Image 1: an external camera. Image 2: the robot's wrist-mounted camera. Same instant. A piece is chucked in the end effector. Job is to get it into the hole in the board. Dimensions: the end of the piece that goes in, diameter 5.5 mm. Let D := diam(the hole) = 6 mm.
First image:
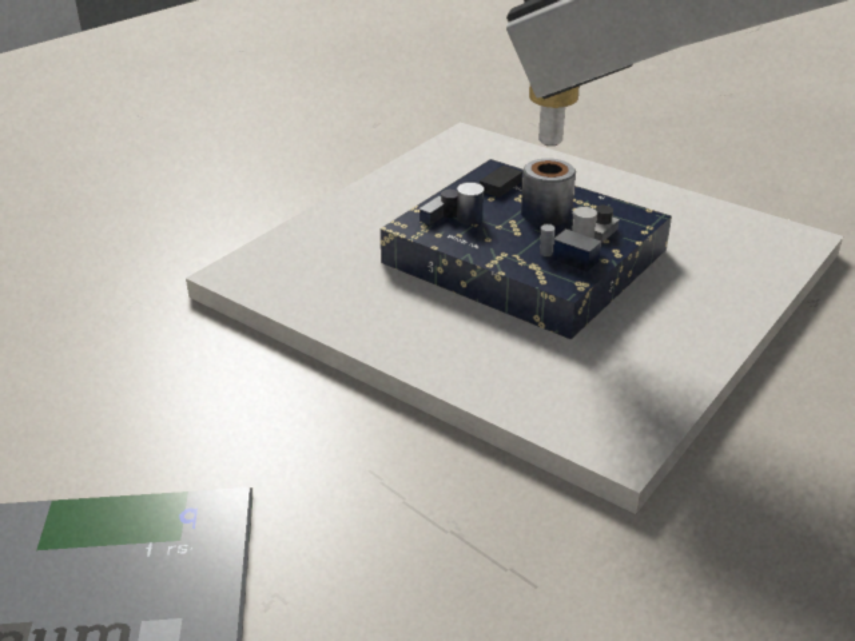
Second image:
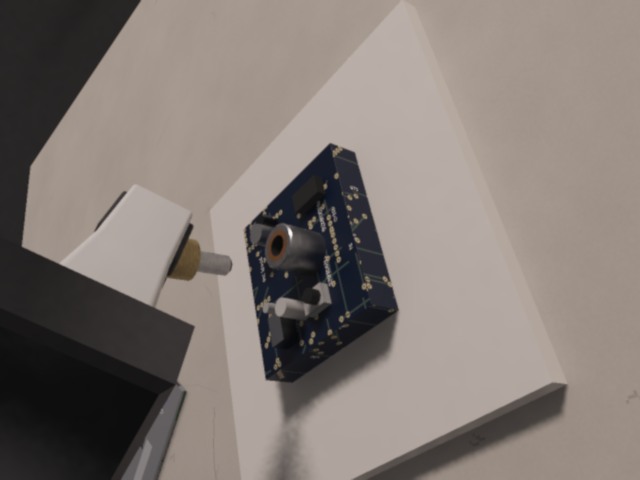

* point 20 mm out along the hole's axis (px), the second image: (213, 229)
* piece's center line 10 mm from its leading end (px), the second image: (194, 260)
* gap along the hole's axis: 0.0110 m
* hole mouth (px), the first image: (549, 168)
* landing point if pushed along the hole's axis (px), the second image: (263, 273)
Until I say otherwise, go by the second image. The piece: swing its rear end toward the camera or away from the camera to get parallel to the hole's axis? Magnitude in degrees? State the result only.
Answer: 1 degree toward
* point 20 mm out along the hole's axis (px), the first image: (555, 89)
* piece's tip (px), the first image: (550, 142)
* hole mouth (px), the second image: (277, 245)
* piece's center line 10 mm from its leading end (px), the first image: (553, 101)
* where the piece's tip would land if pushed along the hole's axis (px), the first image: (547, 186)
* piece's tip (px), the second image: (228, 266)
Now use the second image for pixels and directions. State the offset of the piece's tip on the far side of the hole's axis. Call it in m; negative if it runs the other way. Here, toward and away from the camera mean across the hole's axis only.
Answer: +0.0039
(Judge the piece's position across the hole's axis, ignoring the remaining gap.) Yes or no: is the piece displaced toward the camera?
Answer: No
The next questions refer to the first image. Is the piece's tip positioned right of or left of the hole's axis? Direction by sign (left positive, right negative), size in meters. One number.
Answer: +0.0003
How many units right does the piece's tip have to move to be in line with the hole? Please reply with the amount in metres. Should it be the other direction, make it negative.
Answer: +0.0003
